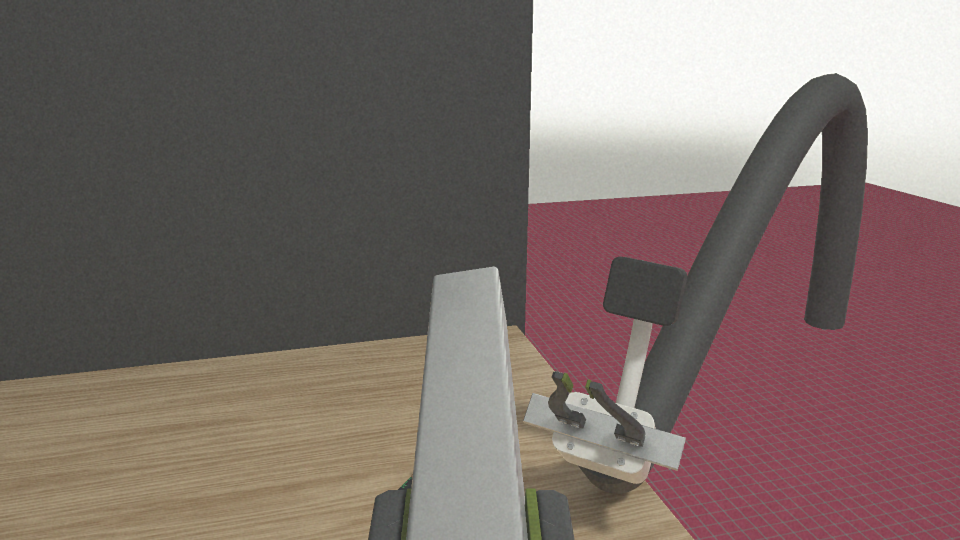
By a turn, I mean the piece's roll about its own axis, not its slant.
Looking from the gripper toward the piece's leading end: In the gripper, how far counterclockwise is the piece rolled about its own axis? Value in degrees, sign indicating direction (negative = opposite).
9
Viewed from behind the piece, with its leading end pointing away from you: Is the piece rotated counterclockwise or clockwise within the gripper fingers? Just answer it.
counterclockwise
